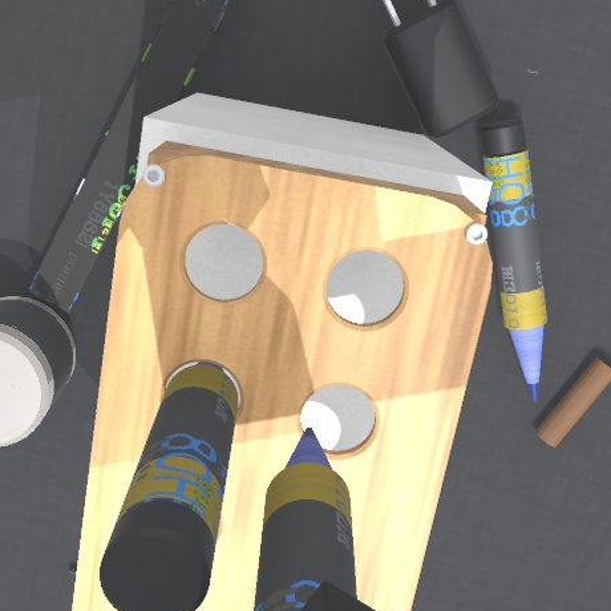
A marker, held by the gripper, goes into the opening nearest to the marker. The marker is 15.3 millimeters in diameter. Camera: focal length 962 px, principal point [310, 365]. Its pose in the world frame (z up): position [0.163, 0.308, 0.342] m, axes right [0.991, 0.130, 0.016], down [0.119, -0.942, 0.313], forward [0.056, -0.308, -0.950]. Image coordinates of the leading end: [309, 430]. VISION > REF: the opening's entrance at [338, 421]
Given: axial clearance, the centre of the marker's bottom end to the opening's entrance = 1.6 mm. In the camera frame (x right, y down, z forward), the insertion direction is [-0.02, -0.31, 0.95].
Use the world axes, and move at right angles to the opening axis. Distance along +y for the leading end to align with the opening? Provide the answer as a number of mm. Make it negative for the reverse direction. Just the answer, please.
+2.0
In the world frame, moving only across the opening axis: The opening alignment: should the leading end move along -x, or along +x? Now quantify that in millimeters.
+x, 5.9 mm
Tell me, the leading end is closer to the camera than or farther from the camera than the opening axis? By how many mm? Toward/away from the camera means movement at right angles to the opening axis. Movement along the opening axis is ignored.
farther, 0.8 mm
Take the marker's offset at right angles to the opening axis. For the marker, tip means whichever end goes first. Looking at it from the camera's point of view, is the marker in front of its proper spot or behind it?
behind
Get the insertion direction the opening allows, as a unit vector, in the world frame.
[0.00, 0.00, -1.00]
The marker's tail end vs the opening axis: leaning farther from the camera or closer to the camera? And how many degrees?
farther, 2.2°
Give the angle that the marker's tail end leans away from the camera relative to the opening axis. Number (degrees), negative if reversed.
+2.2
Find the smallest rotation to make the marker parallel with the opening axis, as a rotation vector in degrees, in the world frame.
[-2, 1, 0]
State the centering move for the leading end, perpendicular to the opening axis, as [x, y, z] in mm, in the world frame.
[5.9, 2.0, 0.0]
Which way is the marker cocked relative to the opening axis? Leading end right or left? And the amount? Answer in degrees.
right, 1.4°
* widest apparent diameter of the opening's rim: 75 px
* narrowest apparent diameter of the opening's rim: 70 px
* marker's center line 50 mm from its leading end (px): [306, 559]
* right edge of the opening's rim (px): [376, 418]
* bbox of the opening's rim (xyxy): [300, 386, 375, 456]
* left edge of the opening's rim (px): [300, 424]
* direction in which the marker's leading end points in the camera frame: [0.01, -0.35, 0.94]
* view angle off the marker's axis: 24.4°
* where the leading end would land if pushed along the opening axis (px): [309, 427]
